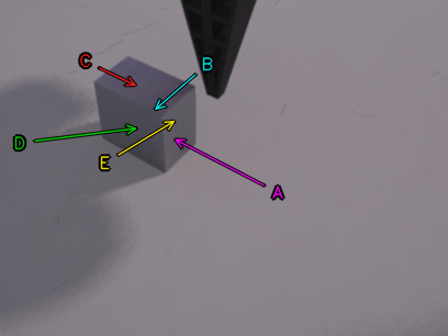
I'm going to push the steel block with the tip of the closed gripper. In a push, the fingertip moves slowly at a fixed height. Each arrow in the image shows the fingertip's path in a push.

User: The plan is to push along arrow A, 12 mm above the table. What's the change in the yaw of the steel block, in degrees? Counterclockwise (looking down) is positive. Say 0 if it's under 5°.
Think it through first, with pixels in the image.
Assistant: The push goes from (264, 185) to (175, 139).
In the image, it goes mostly left.
The center of mass is at (146, 113). Projected to the push's height, it's at (147, 125).
The push's line passes through the center of mass.
Pushing left, through the center of mass, slides it with almost no turn.
Answer: 0
